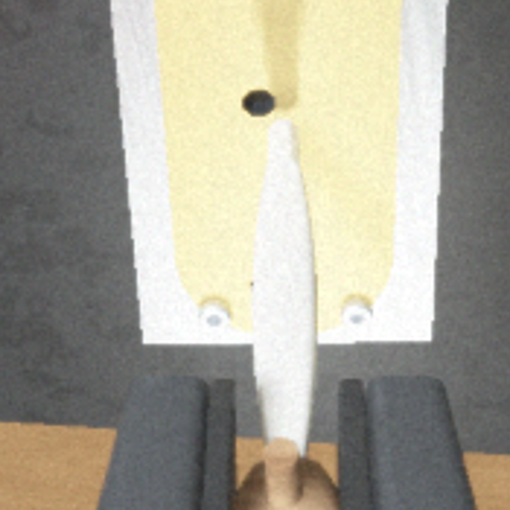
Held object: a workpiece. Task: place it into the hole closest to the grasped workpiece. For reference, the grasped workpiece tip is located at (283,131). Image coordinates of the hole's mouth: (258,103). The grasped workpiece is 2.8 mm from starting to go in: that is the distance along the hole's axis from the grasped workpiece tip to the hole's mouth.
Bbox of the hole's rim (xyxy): [241, 89, 275, 116]
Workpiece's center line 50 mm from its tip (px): (286,466)
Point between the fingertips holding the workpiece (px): (286,438)
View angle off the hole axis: 38°
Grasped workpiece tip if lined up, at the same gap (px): (258,116)
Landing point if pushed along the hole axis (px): (283,117)

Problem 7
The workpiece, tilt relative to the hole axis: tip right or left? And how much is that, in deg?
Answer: 0°

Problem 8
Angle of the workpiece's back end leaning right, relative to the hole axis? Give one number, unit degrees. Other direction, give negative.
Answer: 0

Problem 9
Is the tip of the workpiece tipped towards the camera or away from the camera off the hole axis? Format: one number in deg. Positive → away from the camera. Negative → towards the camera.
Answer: 0

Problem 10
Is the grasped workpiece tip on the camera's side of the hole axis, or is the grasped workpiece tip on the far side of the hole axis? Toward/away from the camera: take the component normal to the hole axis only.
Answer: Far side

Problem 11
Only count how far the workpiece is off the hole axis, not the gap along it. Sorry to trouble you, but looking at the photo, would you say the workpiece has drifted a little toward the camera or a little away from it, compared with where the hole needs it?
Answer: away
